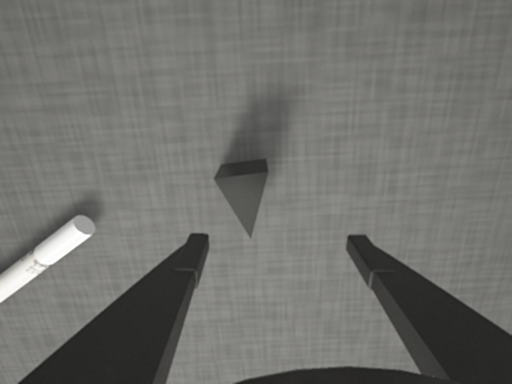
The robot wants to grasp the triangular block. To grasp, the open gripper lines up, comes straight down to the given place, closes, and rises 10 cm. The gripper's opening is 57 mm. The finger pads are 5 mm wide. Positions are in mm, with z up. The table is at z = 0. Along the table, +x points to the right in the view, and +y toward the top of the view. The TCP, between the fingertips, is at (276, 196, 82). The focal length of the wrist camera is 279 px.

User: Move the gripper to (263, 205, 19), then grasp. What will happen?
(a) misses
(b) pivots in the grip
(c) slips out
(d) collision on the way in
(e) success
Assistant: e
